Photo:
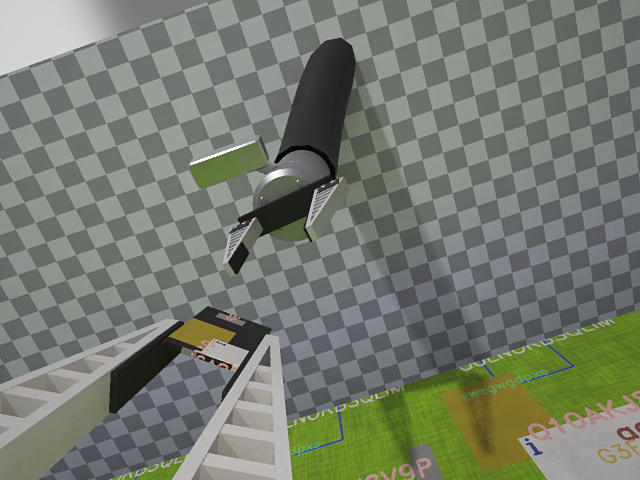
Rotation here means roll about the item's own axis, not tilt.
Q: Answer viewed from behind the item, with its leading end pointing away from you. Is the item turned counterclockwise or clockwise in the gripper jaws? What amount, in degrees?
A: 11 deg clockwise
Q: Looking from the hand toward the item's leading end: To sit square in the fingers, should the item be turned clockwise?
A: no
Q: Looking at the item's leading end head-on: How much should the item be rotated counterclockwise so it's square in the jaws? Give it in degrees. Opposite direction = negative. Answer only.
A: -11
